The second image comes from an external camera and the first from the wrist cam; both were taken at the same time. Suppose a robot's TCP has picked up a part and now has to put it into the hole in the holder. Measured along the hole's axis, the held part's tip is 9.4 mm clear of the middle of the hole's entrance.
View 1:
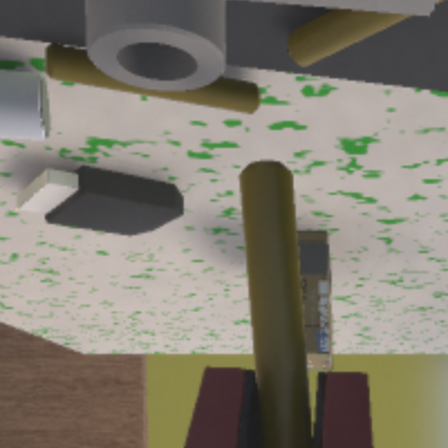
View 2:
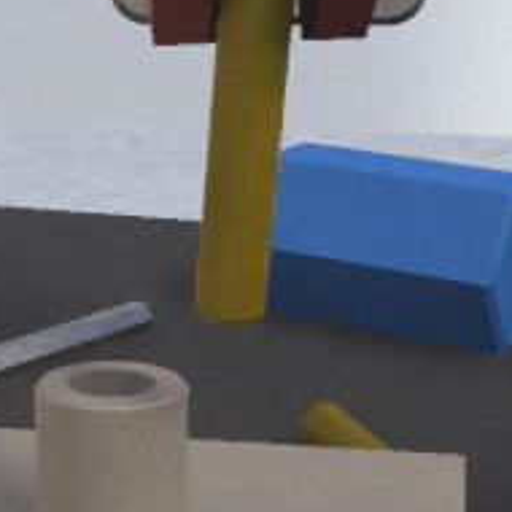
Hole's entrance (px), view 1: (157, 62)
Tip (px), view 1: (265, 165)
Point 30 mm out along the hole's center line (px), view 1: (162, 315)
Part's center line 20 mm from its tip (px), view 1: (277, 320)
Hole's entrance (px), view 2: (111, 382)
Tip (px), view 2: (228, 319)
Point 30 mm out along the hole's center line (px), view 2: (111, 96)
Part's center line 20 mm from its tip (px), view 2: (246, 122)
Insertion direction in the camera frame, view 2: [-0.03, 0.94, 0.33]
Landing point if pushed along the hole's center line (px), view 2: (227, 408)
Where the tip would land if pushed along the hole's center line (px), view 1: (264, 92)
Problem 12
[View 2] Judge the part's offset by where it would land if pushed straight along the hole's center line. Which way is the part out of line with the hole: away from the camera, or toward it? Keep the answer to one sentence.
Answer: It is out of line toward the camera.
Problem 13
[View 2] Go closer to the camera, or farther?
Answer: Farther.
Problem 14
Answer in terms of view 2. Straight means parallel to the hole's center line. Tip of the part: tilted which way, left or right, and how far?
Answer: 4° to the left
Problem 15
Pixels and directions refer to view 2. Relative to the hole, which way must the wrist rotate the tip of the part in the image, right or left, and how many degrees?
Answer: Right, 4 degrees
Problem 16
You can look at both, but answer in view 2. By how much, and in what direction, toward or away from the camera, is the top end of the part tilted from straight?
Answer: 4° toward the camera
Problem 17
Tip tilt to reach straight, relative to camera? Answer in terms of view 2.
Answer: 4° toward the camera.
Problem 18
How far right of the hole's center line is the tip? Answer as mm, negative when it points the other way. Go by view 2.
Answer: 12
